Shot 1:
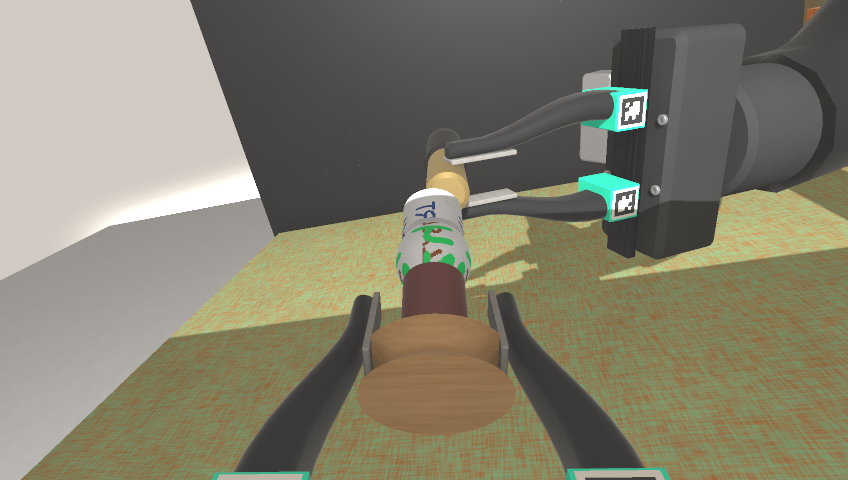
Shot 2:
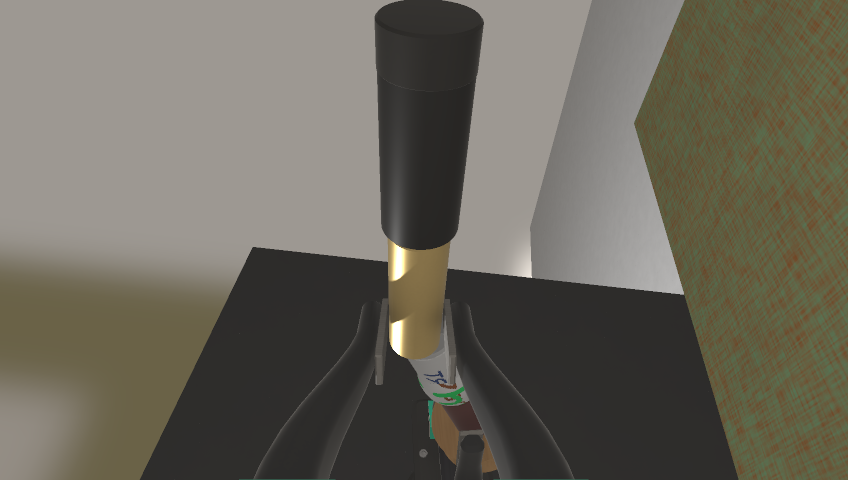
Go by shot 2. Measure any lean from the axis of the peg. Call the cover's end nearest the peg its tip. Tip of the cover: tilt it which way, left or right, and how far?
21.3° to the right

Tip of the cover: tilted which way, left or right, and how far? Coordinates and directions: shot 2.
21.3° to the left

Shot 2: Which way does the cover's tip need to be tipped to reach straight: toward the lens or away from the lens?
Away from the lens, by 1.6°.

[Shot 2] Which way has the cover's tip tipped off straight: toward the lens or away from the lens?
Toward the lens, by 1.6°.

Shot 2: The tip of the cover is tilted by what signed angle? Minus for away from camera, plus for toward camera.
+1.6°

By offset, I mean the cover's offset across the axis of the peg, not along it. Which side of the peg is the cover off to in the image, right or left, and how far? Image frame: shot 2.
Right, 4.9 mm

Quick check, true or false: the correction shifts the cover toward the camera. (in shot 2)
True

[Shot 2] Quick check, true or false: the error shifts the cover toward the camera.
False
